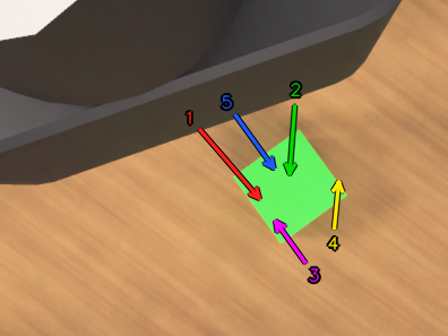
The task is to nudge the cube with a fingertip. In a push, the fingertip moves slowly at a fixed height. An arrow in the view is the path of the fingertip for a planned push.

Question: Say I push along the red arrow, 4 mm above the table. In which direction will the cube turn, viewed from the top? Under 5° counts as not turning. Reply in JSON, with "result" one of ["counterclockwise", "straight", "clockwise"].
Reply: {"result": "counterclockwise"}
